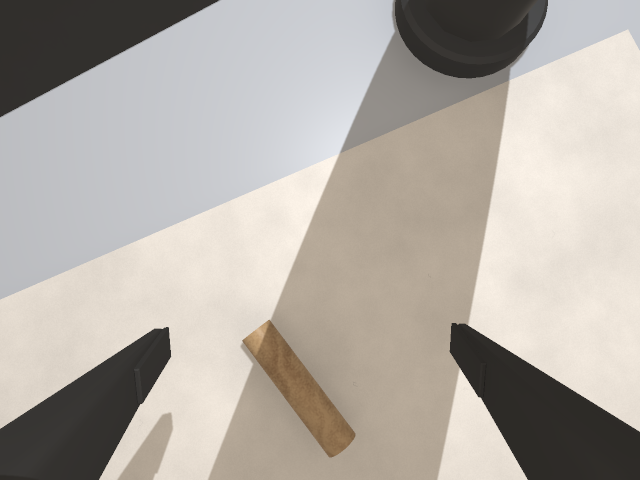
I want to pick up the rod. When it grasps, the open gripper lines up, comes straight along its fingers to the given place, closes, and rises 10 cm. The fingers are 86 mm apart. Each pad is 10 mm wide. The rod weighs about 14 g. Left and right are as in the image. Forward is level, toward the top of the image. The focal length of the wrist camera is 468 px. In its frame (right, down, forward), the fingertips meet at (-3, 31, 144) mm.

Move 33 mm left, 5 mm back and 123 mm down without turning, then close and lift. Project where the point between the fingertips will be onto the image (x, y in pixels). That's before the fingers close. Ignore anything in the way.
(253, 327)

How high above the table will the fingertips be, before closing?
9 mm

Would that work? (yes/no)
no

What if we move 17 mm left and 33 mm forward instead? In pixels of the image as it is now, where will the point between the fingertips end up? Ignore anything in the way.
(256, 233)

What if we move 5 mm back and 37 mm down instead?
(311, 343)

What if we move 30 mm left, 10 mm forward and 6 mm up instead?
(208, 306)

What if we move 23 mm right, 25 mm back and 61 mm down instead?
(365, 385)

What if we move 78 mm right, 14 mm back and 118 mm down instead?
(451, 345)

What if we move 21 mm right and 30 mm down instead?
(368, 331)

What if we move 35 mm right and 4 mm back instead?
(426, 352)
